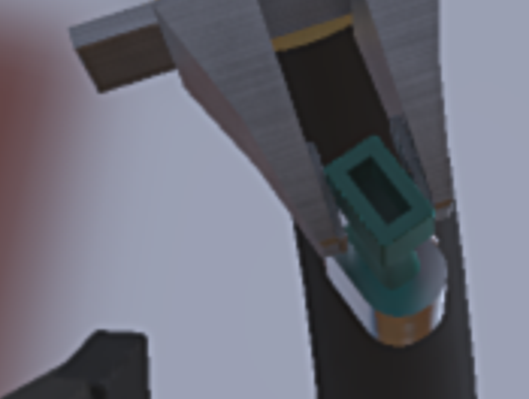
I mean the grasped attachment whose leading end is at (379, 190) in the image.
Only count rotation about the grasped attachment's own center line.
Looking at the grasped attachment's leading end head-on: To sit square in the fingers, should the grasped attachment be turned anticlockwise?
No
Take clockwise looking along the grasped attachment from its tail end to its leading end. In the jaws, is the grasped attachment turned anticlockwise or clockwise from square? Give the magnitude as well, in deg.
Clockwise, 17°
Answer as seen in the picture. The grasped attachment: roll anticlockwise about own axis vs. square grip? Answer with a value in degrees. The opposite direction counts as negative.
+17
